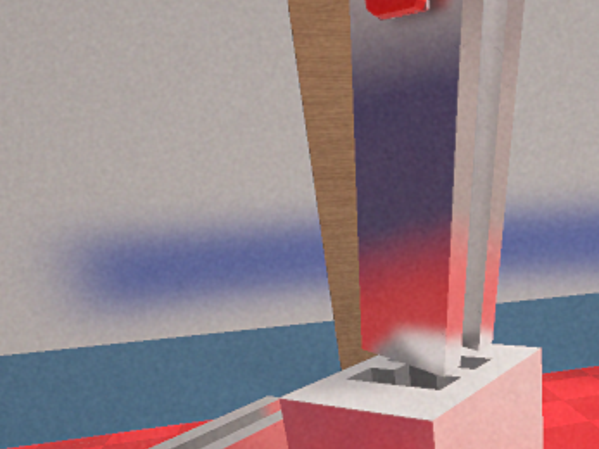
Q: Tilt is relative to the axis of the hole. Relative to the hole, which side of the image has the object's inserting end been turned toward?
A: Left
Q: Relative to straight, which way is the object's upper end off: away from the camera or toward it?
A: Its upper end is off toward the camera.
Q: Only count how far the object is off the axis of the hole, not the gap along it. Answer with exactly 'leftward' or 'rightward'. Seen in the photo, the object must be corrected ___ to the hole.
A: leftward
